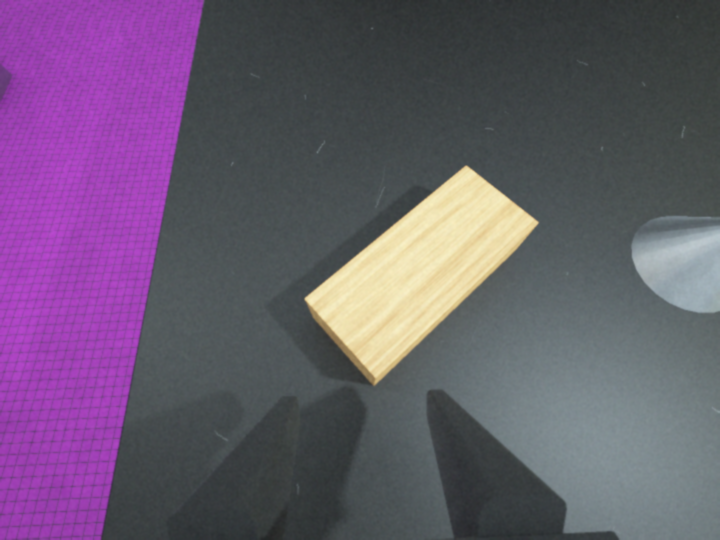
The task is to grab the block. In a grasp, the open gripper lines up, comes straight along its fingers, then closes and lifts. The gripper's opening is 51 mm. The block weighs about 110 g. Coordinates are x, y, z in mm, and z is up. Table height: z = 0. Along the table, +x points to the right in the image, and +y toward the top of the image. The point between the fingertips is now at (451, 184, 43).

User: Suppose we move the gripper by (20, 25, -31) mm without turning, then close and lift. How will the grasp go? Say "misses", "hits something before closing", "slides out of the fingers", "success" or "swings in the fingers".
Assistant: hits something before closing

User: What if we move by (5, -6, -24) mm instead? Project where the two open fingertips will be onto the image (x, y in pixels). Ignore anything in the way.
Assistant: (317, 425) and (429, 420)

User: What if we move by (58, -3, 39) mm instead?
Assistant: (470, 415) and (639, 407)

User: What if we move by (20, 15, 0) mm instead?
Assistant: (349, 371) and (472, 366)

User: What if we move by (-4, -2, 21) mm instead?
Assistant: (277, 411) and (424, 405)
